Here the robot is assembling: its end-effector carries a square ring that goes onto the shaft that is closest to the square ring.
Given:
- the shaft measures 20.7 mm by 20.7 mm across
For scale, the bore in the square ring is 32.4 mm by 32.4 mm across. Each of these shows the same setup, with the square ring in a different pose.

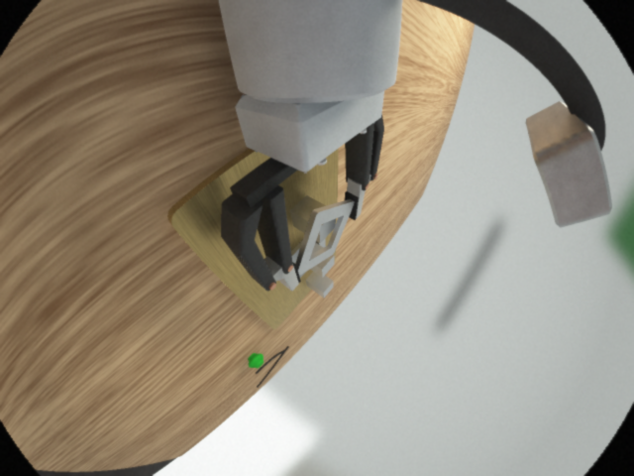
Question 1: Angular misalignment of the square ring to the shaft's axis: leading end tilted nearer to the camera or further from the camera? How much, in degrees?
0 degrees
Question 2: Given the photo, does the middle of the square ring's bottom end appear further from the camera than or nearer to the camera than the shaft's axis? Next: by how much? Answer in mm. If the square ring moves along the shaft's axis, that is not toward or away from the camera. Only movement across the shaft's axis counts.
Nearer, 3.1 mm
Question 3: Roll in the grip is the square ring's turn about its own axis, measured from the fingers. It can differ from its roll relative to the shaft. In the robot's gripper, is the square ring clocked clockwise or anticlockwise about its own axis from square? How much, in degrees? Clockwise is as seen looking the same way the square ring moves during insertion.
Clockwise, 31 degrees

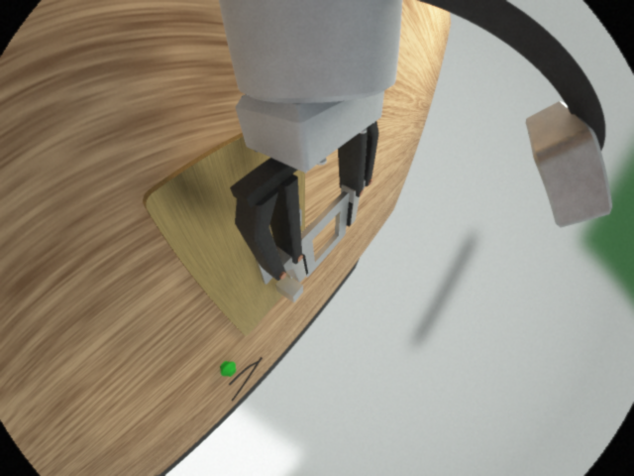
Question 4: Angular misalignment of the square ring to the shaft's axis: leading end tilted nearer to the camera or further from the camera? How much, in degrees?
Further, 3 degrees
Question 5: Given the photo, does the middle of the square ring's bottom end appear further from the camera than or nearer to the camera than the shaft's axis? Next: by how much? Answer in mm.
Nearer, 0.7 mm
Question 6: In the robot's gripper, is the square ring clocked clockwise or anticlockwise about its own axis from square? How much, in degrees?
0 degrees

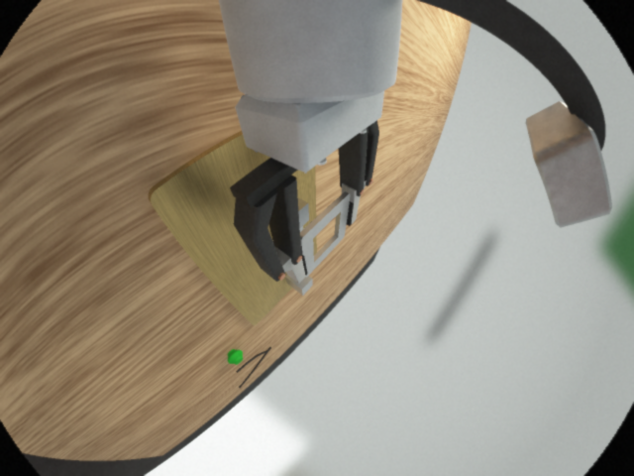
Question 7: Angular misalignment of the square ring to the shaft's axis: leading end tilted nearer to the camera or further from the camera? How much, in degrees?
0 degrees
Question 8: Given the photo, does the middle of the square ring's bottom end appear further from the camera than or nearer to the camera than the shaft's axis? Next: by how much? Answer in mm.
0.0 mm
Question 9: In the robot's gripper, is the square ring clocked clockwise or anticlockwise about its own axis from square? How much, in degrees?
Clockwise, 3 degrees

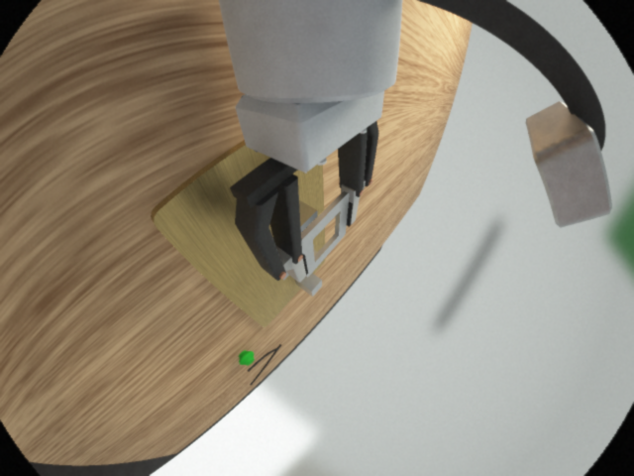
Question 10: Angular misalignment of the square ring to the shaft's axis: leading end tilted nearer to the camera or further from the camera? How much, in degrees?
0 degrees
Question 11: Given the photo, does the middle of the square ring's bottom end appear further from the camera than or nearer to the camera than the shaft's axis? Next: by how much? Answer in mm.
0.0 mm
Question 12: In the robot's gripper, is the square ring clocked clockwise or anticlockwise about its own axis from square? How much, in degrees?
0 degrees

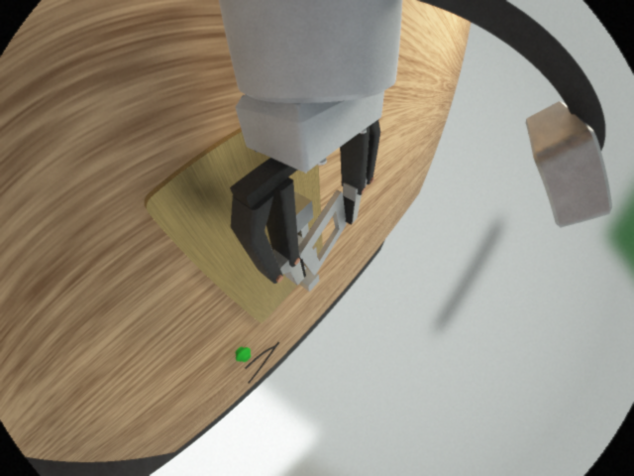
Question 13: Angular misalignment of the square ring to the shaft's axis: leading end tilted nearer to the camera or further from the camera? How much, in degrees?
Nearer, 3 degrees
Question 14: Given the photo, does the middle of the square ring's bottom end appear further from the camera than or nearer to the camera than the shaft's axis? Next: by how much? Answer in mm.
Further, 4.5 mm
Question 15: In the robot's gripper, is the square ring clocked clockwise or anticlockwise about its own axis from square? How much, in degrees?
Anticlockwise, 13 degrees

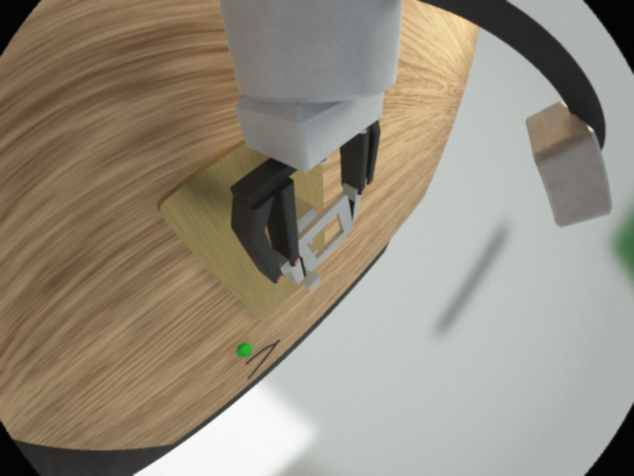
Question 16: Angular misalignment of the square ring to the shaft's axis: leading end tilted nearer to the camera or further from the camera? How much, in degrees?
Further, 3 degrees
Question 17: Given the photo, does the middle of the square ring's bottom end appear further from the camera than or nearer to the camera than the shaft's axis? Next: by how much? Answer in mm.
Nearer, 5.3 mm
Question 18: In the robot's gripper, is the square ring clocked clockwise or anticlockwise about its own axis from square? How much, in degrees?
Anticlockwise, 14 degrees
